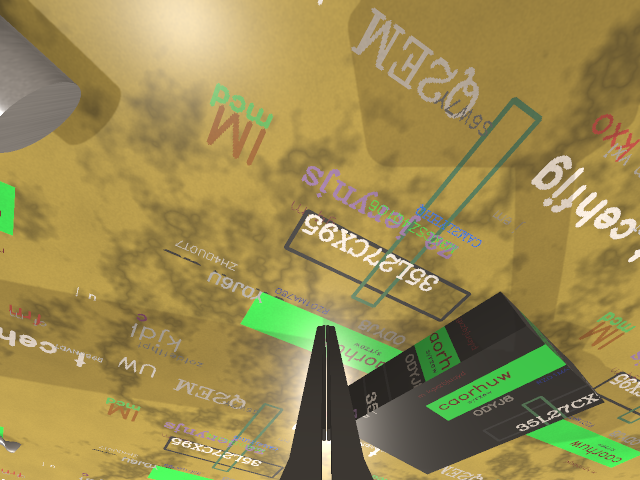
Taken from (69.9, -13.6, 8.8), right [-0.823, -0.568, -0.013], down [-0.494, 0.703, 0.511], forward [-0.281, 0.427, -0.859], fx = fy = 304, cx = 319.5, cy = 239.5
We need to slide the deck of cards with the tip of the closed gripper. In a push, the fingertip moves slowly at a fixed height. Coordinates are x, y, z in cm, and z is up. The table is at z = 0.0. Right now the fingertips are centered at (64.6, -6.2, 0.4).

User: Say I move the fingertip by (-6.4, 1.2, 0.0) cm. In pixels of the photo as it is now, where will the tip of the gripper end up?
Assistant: (424, 402)

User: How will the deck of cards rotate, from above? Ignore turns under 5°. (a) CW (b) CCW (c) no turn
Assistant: b

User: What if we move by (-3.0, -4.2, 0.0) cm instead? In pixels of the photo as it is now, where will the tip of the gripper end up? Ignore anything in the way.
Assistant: (462, 298)
